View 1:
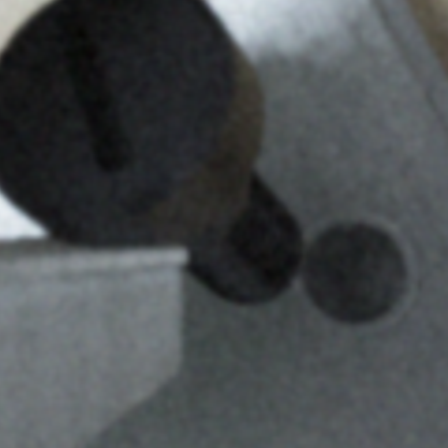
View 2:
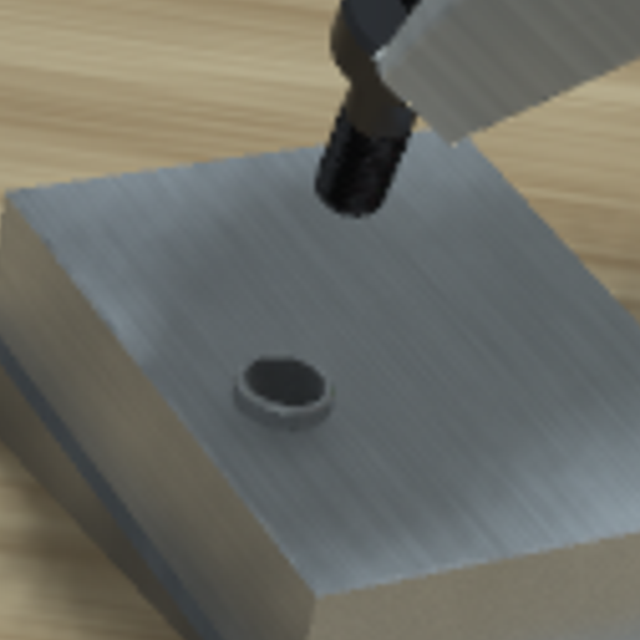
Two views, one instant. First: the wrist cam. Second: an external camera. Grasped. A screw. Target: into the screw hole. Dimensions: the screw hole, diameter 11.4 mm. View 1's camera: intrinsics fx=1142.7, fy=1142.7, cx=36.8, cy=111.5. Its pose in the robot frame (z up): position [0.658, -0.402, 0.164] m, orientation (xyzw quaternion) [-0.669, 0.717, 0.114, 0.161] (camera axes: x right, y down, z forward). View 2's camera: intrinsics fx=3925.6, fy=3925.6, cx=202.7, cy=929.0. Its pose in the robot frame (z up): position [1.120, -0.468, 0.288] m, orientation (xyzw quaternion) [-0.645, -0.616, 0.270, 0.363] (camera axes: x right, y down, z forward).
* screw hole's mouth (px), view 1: (353,272)
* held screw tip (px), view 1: (252,254)
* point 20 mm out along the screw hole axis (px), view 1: (314,262)
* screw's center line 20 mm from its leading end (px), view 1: (168,167)
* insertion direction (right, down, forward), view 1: [0.43, 0.17, 0.88]
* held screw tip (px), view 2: (349,190)
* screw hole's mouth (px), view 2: (285,381)
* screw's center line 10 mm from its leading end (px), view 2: (368,139)
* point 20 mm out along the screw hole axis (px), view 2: (311,259)
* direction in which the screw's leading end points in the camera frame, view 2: [-0.22, 0.50, 0.84]
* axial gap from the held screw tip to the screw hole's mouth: 31 mm
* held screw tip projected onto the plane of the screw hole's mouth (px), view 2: (306,384)
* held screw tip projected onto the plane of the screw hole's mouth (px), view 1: (326,271)
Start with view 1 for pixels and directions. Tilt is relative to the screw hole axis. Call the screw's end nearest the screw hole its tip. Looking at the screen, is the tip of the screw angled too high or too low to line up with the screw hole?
Too low
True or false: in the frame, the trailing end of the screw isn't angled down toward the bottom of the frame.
True
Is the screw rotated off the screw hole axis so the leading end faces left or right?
right
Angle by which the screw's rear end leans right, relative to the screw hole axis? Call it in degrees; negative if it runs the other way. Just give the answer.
-3
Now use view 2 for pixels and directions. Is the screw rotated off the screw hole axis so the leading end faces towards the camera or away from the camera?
away
